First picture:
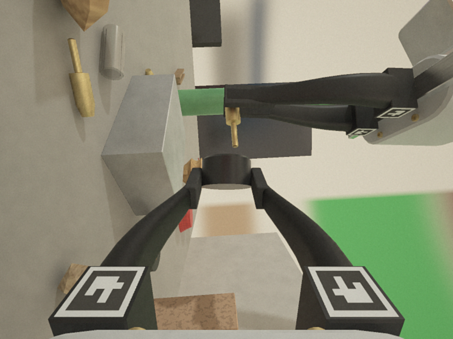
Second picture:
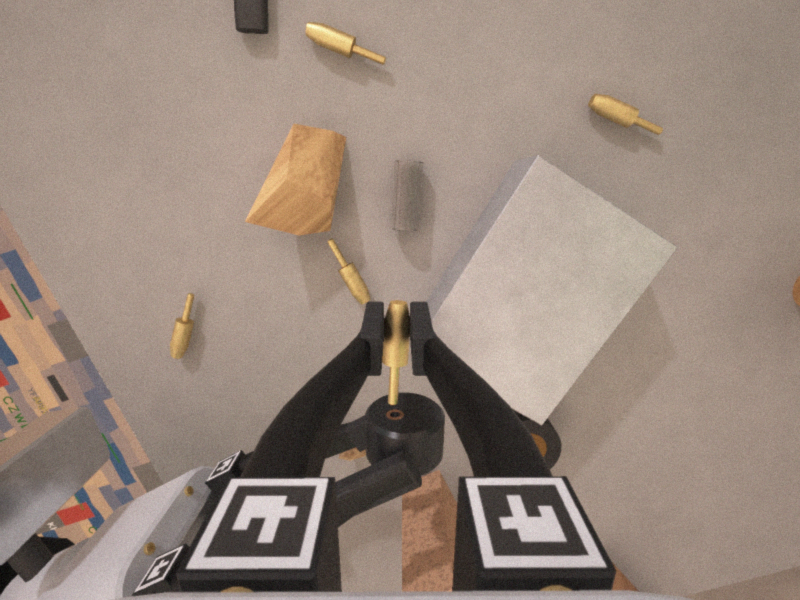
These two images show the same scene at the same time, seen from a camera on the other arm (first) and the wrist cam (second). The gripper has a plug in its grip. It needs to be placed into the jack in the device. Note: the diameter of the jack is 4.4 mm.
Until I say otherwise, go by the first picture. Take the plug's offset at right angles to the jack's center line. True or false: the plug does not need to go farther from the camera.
False

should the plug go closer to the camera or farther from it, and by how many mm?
farther from the camera, 0.7 mm

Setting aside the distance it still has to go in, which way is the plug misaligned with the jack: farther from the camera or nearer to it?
Nearer

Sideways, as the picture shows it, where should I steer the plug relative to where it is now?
Further left

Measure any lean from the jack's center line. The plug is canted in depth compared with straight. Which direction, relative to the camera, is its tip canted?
Toward the camera

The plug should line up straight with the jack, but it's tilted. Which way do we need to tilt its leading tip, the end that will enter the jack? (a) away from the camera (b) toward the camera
a

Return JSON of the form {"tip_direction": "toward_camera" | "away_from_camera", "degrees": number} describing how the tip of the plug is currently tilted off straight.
{"tip_direction": "toward_camera", "degrees": 2}

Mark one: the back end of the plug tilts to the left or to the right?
left

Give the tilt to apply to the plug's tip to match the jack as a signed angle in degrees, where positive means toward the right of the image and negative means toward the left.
-4°

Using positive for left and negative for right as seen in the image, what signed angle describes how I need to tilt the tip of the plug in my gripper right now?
4°
